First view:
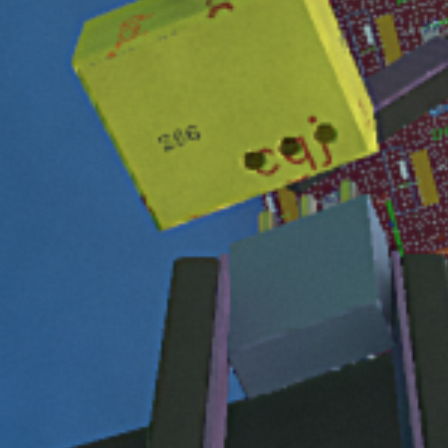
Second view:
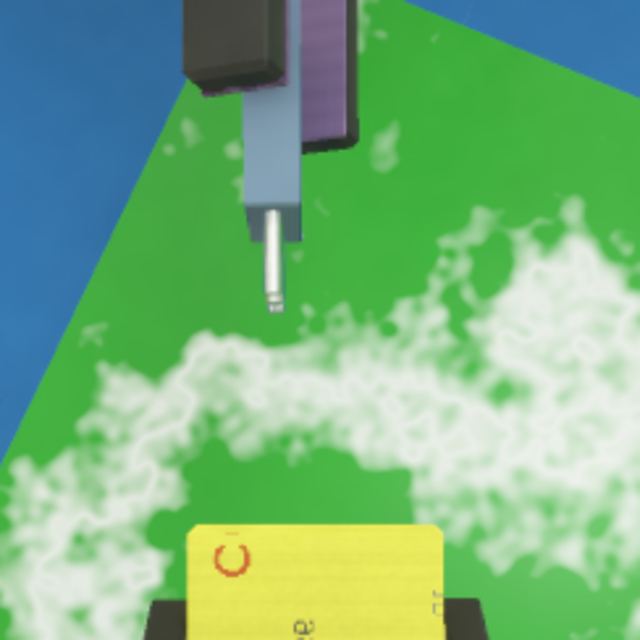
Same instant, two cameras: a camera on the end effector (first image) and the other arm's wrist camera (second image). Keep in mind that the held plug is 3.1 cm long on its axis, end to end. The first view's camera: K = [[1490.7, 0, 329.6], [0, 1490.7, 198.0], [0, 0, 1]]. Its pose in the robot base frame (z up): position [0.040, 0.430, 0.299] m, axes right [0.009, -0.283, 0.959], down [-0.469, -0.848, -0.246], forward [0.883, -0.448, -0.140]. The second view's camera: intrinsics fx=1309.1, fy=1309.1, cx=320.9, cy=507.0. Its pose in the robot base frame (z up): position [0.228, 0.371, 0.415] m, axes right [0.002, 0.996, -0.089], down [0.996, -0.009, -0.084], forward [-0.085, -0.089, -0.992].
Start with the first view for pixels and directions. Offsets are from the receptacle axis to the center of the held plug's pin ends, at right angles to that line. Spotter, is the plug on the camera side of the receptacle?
Yes
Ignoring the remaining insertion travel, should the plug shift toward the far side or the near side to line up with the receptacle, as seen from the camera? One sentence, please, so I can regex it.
It should shift toward the far side.
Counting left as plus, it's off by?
-2.2 mm
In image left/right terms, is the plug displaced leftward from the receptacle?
No
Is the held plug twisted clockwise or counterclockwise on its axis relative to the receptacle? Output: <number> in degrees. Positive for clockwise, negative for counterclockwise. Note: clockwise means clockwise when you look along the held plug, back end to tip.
0
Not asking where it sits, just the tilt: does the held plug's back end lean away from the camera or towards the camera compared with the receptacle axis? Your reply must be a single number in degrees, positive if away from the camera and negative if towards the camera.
0
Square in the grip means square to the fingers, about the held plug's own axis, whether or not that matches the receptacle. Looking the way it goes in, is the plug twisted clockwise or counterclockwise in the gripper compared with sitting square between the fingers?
It's twisted counterclockwise in the gripper.
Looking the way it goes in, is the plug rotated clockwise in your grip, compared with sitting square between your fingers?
No
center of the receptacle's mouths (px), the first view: (289, 148)
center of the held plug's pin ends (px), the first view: (307, 202)
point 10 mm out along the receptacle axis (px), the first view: (288, 182)
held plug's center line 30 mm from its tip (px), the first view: (311, 343)
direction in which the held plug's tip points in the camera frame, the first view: [-0.03, -0.46, 0.89]
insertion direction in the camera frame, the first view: [-0.02, -0.46, 0.89]
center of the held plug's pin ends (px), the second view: (274, 303)
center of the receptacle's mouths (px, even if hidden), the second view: (244, 528)
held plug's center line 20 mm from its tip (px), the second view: (274, 127)
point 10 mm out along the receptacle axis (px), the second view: (243, 440)
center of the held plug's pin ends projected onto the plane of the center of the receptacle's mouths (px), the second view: (275, 526)
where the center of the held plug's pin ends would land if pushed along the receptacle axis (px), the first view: (305, 114)
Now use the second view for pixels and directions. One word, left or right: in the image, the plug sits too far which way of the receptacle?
right
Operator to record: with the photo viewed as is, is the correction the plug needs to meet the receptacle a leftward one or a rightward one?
Leftward
